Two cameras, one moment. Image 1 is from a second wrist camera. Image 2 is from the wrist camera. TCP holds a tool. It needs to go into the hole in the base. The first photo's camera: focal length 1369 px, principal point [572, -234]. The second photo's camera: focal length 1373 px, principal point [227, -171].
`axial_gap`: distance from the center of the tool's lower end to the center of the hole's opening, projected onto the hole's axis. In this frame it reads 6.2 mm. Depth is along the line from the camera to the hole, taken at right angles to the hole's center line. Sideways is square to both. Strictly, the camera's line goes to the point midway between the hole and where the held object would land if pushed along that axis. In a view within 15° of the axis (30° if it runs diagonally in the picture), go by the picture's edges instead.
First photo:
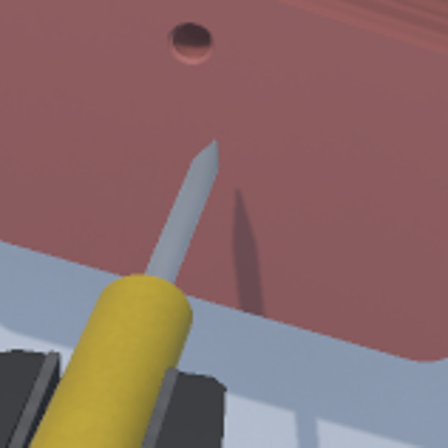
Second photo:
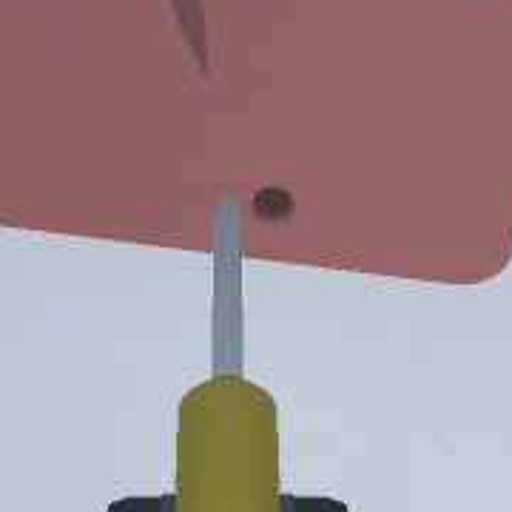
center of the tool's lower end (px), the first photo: [215, 141]
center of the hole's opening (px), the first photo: [190, 43]
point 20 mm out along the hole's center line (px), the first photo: [137, 150]
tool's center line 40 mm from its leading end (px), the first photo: [96, 432]
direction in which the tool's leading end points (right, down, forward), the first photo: [-0.01, -0.32, 0.95]
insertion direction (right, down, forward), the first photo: [-0.01, -0.32, 0.95]
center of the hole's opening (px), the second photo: [272, 205]
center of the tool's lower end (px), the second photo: [227, 193]
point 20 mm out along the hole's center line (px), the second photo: [278, 353]
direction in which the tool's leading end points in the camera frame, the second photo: [0.00, -0.48, 0.88]
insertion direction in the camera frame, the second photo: [0.00, -0.48, 0.88]
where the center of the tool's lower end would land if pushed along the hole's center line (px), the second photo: [227, 152]
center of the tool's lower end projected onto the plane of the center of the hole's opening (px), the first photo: [228, 109]
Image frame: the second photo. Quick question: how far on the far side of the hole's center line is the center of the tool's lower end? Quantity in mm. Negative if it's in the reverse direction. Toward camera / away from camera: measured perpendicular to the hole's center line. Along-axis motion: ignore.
-8
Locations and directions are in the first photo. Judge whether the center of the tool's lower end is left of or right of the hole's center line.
right
